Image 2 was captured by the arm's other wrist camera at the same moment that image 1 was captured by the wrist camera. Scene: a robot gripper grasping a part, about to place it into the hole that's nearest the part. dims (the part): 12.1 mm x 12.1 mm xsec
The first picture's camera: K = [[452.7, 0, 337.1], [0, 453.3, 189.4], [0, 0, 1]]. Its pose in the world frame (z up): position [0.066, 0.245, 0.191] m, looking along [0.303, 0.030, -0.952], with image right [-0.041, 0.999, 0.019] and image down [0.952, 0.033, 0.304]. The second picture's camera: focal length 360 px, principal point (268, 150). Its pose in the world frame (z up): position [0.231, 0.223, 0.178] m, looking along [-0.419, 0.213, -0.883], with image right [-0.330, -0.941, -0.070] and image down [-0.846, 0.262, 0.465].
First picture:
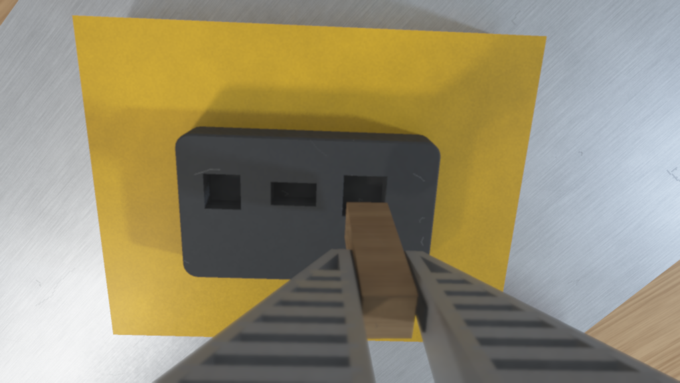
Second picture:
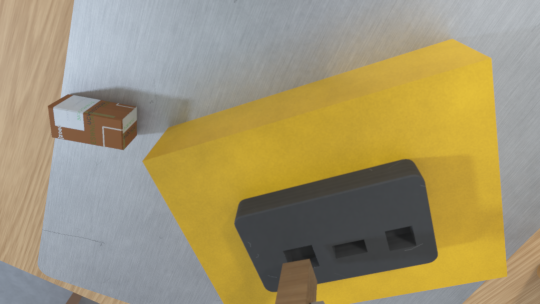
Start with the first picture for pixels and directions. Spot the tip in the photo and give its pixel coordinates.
(365, 219)
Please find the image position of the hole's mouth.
(364, 196)
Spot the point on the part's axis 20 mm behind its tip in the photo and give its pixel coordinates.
(374, 258)
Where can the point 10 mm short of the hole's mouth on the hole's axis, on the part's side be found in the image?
(366, 207)
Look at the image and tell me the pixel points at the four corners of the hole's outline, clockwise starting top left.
(343, 175), (386, 176), (383, 217), (341, 215)
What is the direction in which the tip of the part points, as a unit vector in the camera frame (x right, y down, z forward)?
[-0.06, -0.44, 0.89]
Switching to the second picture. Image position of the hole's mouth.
(301, 259)
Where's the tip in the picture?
(300, 272)
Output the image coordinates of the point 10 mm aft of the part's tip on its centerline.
(298, 288)
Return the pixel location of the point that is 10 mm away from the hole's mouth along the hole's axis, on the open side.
(301, 275)
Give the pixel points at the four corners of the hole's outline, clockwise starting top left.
(283, 251), (311, 245), (319, 266), (292, 272)
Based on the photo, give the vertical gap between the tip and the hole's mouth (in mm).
11.4
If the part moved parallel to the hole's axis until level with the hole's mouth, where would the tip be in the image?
(299, 253)
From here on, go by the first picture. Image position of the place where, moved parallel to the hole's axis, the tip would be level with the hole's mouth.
(362, 206)
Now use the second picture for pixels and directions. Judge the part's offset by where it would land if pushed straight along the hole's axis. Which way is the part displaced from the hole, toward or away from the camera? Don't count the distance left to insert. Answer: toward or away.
toward
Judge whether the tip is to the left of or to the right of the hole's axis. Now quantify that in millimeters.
0.8 mm left
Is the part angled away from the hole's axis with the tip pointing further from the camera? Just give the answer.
yes
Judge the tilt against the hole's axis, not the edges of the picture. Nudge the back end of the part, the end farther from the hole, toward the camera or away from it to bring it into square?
Away from it
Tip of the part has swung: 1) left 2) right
2
